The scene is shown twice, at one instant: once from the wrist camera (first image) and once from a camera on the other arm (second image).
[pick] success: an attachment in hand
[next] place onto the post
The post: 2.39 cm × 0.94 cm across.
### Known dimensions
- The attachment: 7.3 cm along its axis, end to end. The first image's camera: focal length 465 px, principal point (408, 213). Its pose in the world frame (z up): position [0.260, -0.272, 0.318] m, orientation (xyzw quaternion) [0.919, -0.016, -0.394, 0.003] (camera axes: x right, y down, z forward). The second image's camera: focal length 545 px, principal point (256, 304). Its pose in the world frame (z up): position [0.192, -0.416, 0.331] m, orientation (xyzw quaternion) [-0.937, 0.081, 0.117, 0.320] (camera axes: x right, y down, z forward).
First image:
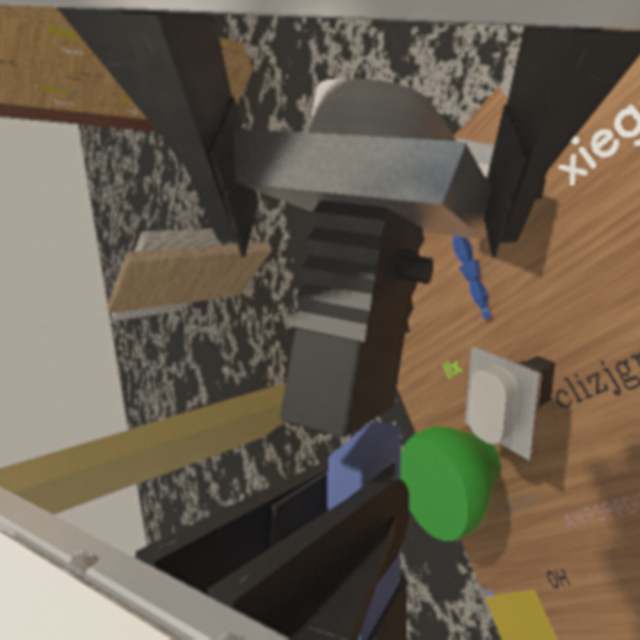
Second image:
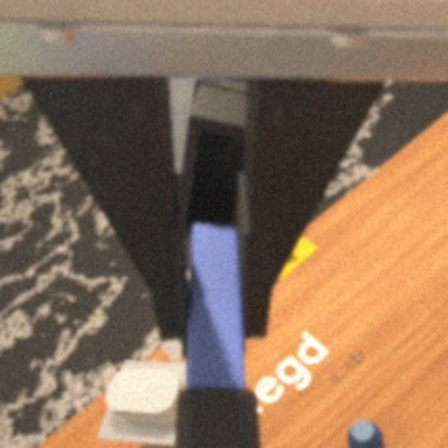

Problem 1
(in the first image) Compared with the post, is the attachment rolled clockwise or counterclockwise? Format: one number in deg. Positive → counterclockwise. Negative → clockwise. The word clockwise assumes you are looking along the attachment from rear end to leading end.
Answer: 4.0
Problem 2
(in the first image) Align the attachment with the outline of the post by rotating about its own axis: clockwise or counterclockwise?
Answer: clockwise
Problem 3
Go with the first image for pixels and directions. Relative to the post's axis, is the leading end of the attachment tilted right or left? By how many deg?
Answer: 9.4° left
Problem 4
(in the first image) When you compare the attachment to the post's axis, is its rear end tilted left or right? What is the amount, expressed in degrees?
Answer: 9.4° right
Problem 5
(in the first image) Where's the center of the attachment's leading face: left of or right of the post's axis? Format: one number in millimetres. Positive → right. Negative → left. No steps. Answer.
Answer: -6
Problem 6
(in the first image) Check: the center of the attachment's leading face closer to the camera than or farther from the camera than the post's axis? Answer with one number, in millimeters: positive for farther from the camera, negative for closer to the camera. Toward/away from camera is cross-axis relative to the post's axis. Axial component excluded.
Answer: -12
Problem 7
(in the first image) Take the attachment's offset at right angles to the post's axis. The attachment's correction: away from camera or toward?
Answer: Away from the camera.
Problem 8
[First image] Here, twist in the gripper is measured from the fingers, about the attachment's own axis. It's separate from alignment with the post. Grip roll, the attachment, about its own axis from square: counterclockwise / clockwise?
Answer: clockwise
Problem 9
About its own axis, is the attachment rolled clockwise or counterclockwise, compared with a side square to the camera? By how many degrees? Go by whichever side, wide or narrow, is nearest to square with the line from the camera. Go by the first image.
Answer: 23.0° clockwise
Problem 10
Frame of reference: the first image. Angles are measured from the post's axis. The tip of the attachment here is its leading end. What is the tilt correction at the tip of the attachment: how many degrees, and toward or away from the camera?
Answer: 4.9° away from the camera
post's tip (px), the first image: (367, 441)
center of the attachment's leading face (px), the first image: (342, 412)
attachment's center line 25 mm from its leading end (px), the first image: (360, 305)
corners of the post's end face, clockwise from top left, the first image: (327, 458), (372, 421), (402, 426), (361, 466)
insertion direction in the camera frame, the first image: [0.00, 1.00, -0.04]
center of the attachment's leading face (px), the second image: (214, 186)
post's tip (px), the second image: (210, 265)
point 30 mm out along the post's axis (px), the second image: (209, 185)
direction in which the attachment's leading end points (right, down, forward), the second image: [-0.02, 0.64, -0.77]
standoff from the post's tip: 12 mm
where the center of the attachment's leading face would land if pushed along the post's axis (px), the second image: (215, 221)
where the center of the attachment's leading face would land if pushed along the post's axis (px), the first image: (341, 464)
